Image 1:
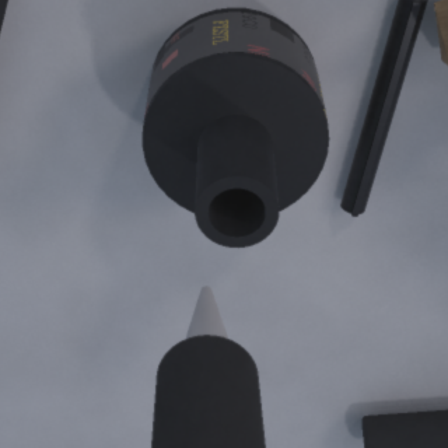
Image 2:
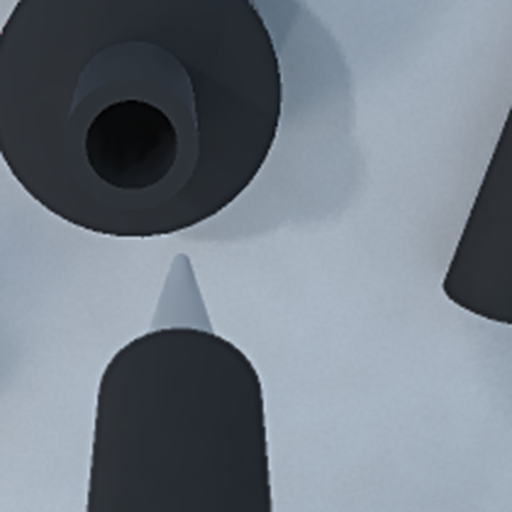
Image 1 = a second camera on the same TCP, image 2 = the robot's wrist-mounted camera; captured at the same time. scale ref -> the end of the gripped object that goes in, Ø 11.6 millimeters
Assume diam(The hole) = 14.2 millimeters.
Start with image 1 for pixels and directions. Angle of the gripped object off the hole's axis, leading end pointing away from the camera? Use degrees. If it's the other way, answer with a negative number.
+9
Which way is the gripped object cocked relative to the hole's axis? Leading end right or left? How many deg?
left, 1 degree
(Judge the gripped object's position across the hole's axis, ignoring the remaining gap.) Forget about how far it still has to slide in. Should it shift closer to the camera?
No
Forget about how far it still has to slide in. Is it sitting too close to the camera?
Yes
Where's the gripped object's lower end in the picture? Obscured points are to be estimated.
(206, 290)
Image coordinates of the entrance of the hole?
(236, 213)
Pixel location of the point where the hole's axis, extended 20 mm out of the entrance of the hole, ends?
(238, 259)
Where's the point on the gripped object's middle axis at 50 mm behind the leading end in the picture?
(208, 436)
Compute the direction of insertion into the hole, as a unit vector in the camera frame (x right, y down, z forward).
[0.04, -0.50, 0.86]
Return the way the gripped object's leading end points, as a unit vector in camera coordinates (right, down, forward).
[0.02, -0.36, 0.93]
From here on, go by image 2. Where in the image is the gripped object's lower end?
(181, 261)
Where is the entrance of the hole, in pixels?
(131, 145)
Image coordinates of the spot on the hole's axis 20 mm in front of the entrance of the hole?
(129, 178)
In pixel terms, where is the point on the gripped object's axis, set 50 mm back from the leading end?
(179, 488)
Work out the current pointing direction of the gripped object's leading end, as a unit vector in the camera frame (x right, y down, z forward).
[0.02, -0.36, 0.93]
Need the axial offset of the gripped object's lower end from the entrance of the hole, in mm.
40.0 mm
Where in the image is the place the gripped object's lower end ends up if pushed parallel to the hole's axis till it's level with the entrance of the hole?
(176, 181)
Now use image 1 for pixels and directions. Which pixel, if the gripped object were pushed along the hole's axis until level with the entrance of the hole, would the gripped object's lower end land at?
(208, 192)
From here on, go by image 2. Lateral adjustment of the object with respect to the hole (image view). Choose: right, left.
Left
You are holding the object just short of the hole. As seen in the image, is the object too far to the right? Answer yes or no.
Yes
